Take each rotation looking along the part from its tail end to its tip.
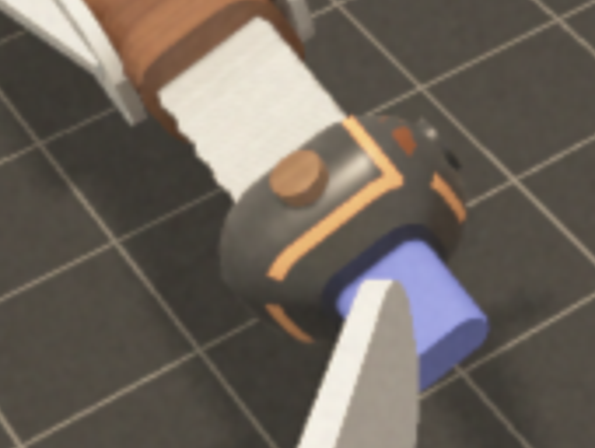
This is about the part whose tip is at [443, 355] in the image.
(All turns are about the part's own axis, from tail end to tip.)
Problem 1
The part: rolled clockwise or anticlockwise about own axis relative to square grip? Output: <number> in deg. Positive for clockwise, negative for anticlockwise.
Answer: 14
